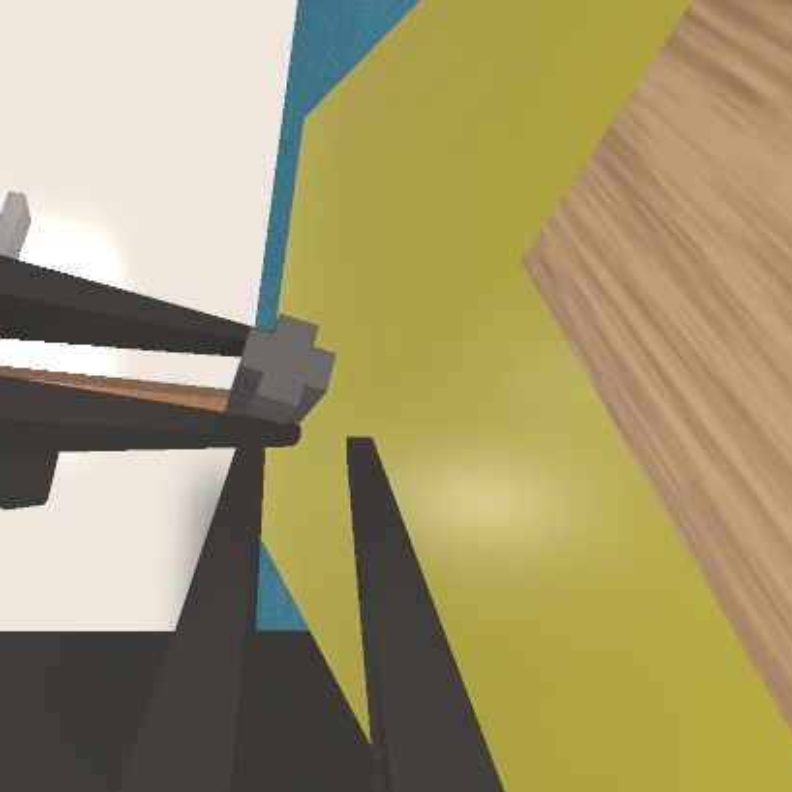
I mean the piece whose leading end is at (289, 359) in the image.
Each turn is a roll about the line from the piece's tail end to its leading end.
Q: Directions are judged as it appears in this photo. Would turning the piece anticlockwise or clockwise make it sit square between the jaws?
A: anticlockwise
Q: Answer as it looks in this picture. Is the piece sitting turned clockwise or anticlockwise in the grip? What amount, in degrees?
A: 10° clockwise
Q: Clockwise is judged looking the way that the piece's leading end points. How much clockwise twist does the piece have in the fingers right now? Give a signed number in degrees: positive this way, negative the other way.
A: -10
